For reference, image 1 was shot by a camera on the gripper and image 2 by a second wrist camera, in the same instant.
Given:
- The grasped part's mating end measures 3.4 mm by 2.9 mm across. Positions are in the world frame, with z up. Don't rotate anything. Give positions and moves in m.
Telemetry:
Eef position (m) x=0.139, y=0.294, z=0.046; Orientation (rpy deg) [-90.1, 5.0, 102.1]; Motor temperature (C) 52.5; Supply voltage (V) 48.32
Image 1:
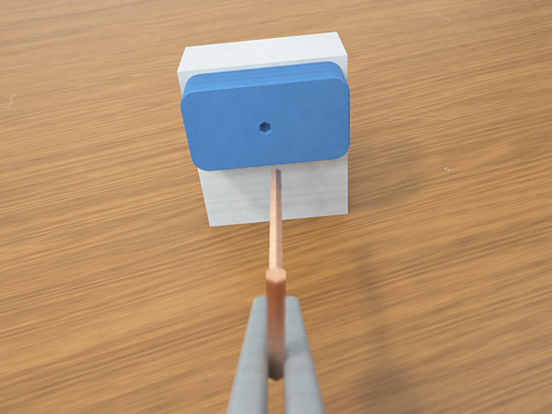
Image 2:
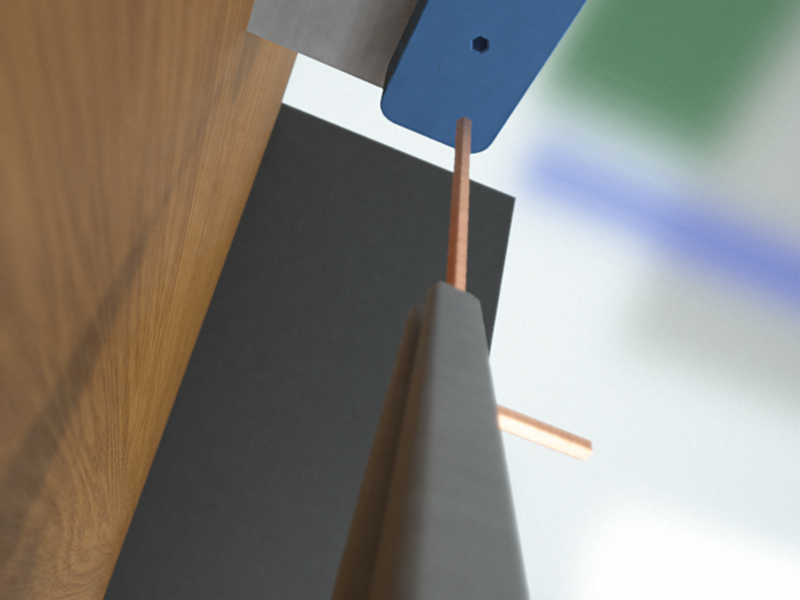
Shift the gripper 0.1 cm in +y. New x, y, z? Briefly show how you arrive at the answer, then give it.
Now at x=0.139, y=0.294, z=0.046
Move by x=0.000, y=0.001, z=0.000
x: 0.139 + 0.000 = 0.139
y: 0.294 + 0.001 = 0.295
z: 0.046 + 0.000 = 0.046
Answer: x=0.139, y=0.295, z=0.046
